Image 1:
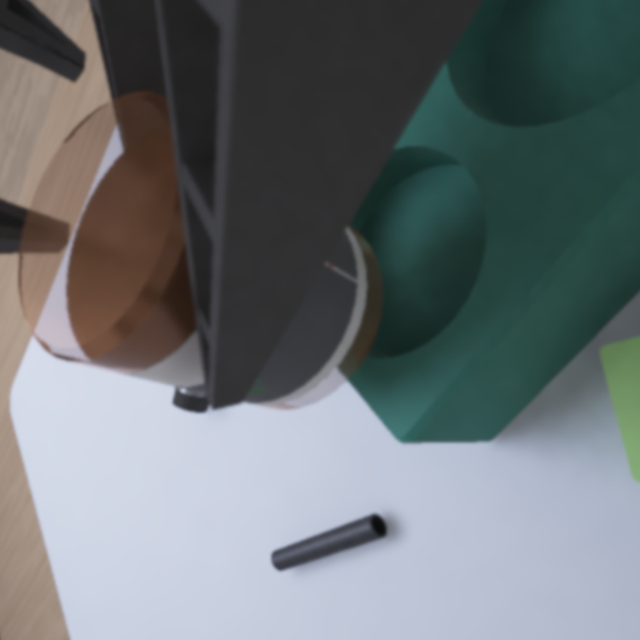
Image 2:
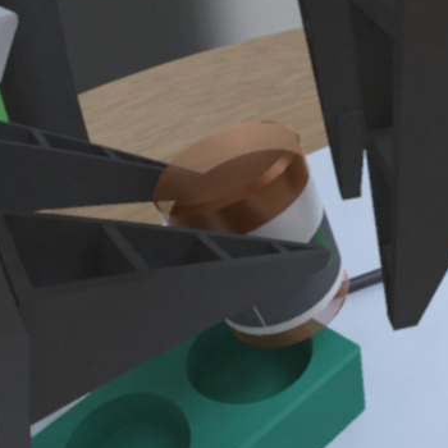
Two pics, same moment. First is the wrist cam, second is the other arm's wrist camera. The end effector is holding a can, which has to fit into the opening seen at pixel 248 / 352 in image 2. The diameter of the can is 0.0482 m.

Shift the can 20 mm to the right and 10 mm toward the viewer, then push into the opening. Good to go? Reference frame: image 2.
No. That move goes the wrong way. Swing the can's rear end 12° to the right and 4° away from the viewer, pivoting on its leading end. Move the can 20 mm to the left and 10 mm toward the viewer. Then slide it straight in.
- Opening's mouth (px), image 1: (384, 254)
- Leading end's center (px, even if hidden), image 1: (295, 314)
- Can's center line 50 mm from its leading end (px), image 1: (143, 247)
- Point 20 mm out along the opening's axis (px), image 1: (327, 238)
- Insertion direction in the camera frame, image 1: [0.81, 0.05, 0.58]
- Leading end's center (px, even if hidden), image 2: (288, 299)
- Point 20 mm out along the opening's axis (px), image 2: (236, 312)
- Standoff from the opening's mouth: 13 mm
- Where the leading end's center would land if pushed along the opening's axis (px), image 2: (293, 324)
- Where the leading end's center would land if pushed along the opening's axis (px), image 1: (330, 320)
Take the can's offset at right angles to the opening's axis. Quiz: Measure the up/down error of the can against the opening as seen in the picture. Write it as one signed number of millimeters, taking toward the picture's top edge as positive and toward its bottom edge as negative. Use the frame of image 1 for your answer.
-18 mm
